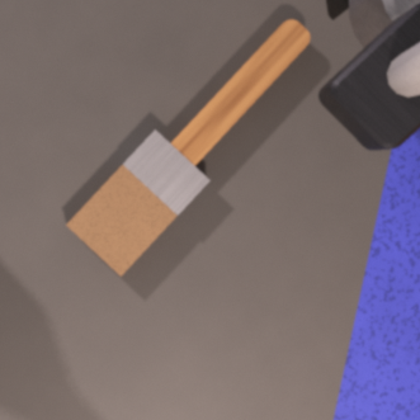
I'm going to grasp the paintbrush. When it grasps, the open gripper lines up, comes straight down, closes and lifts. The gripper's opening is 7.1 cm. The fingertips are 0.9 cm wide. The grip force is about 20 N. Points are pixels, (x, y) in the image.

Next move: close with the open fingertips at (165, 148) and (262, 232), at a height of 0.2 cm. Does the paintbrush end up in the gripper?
No.
